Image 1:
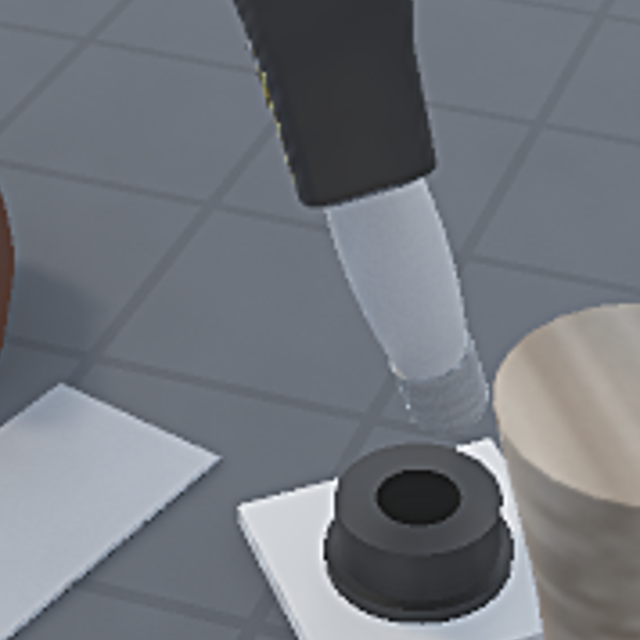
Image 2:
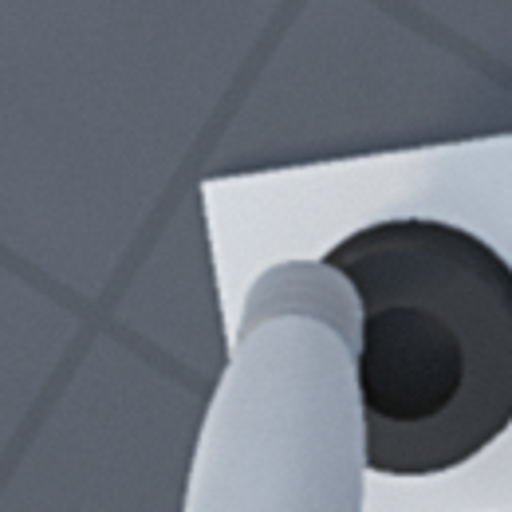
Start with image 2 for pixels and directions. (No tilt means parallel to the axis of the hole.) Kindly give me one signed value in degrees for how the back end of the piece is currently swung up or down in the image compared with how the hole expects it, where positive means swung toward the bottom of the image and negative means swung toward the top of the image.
+17°

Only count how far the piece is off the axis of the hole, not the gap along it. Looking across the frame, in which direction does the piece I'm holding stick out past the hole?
To the left.

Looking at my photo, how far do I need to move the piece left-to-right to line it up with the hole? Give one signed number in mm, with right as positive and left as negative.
+10.0 mm

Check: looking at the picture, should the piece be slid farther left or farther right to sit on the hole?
Farther right

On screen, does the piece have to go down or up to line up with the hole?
Down

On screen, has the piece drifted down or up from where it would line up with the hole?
Up

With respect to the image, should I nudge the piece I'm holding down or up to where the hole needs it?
down

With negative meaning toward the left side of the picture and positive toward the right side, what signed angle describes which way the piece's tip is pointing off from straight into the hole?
-4°
